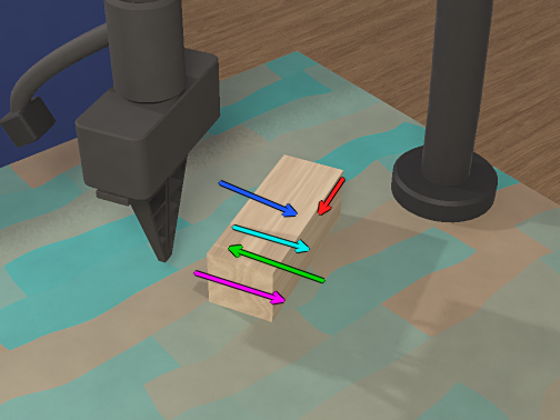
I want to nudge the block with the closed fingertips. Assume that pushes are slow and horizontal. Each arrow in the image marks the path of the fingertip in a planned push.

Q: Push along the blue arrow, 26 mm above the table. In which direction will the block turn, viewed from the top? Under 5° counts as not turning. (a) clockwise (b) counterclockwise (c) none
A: a
